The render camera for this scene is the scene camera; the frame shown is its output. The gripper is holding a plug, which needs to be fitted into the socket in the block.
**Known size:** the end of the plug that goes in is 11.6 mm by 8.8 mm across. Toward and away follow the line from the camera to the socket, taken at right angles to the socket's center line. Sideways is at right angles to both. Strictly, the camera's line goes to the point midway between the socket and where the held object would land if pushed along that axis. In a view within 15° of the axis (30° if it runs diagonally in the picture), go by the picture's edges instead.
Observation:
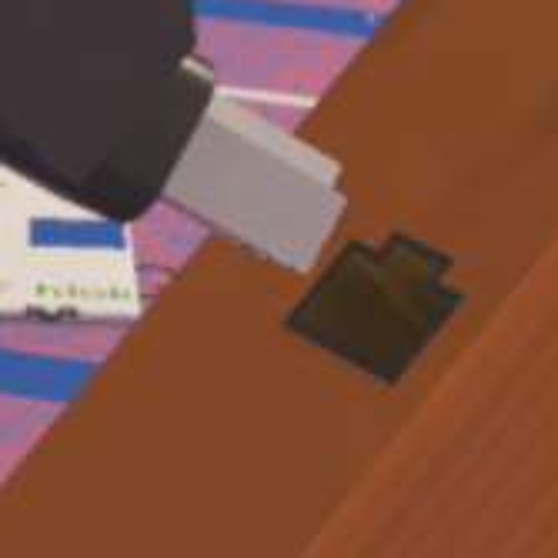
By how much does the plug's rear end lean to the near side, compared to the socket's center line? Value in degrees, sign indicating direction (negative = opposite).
-13
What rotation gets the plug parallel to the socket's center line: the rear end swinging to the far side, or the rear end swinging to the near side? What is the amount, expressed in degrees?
Near side, 13°
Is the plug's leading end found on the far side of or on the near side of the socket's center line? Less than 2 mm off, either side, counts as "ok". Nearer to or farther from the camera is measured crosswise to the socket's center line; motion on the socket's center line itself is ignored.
ok
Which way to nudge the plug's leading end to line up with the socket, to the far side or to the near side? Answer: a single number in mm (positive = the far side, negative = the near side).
-1.1
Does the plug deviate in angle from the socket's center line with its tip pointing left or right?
Right
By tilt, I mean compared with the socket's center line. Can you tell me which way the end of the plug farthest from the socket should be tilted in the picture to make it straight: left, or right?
Right
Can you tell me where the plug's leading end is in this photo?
(295, 224)
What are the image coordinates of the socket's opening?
(372, 310)
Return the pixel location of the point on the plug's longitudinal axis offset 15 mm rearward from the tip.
(140, 134)
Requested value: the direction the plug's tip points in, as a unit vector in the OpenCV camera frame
[0.81, 0.47, 0.34]
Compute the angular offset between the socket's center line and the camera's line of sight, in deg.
47°
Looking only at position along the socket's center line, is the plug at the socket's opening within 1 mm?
No
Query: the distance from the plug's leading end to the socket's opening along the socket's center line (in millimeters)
10.7 mm
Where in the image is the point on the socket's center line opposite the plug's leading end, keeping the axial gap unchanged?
(303, 231)
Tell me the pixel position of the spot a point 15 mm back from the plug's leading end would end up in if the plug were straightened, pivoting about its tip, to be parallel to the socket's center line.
(194, 109)
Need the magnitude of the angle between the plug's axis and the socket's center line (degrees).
21°
